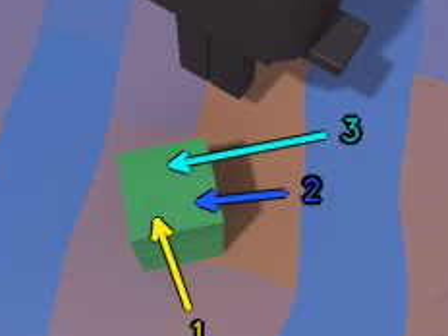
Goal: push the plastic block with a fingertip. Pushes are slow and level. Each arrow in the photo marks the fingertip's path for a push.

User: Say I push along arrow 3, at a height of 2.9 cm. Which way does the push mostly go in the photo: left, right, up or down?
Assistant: left

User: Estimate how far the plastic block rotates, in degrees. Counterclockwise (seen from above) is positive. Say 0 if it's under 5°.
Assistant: 45
